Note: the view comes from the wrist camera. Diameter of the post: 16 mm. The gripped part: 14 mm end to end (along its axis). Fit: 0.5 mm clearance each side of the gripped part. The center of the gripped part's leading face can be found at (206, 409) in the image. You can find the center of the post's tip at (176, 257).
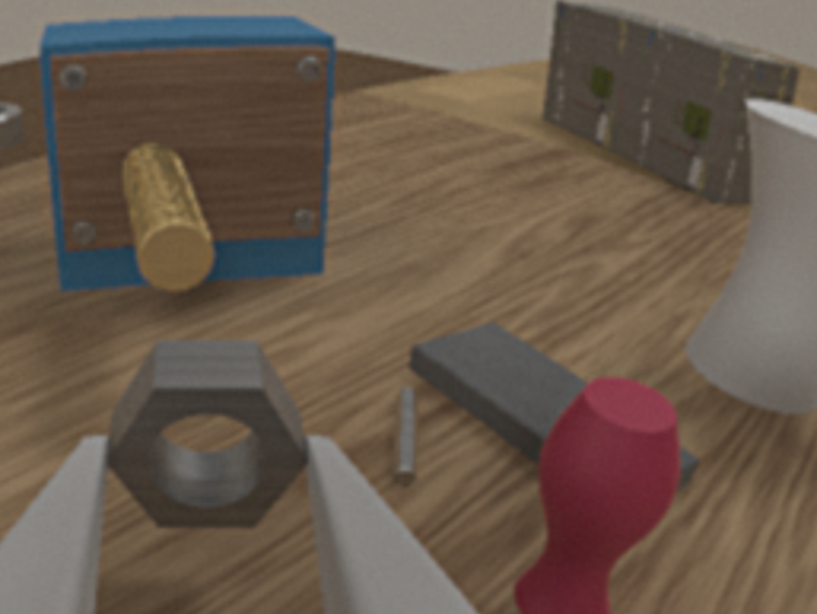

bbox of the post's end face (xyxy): [140, 224, 211, 289]
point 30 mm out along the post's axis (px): (195, 325)
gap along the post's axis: 47 mm
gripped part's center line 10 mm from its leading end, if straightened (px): (215, 446)
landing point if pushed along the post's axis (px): (174, 285)
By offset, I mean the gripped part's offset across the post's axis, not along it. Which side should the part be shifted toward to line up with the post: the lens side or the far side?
the lens side
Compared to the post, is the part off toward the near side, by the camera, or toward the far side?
Toward the far side, 6 mm.
